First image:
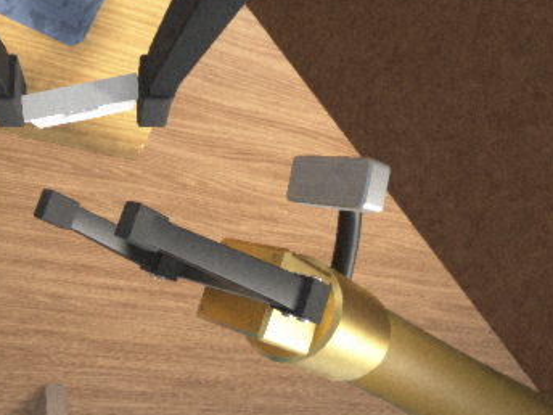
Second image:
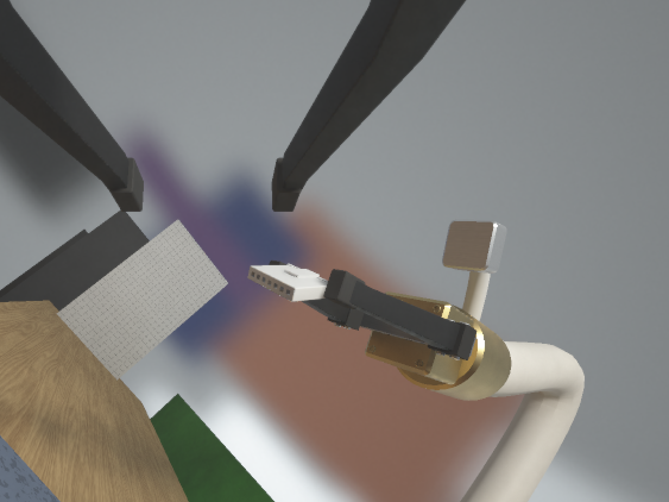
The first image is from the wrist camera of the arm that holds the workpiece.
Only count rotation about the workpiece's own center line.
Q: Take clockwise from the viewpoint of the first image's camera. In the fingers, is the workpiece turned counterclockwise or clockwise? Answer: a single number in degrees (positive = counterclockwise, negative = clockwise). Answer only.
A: 11
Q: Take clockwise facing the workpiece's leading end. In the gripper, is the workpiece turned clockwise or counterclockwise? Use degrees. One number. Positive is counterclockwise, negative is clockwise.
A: -11
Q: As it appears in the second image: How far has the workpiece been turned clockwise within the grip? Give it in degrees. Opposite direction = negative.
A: 11
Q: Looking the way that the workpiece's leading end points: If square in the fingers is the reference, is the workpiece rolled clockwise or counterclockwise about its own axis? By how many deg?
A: 11° counterclockwise
